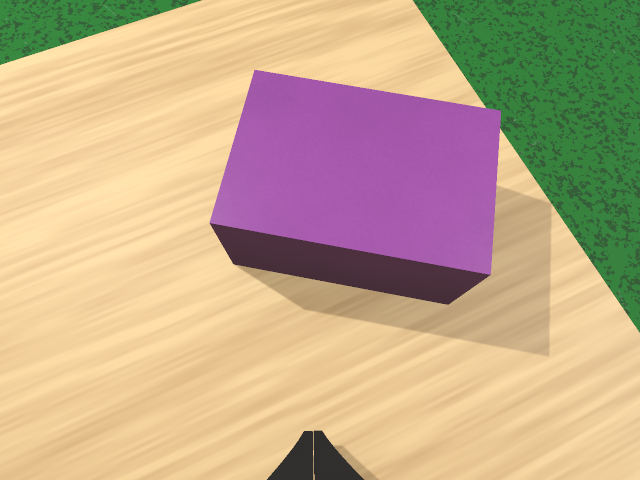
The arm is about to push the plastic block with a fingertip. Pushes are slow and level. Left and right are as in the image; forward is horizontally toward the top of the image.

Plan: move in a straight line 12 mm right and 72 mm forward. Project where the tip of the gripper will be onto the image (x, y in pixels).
(346, 238)

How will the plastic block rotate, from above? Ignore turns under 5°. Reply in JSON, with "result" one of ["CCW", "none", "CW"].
{"result": "none"}

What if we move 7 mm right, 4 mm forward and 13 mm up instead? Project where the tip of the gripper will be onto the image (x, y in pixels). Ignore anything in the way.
(336, 433)

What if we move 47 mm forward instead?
(313, 301)

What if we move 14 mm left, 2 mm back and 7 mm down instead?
(272, 449)
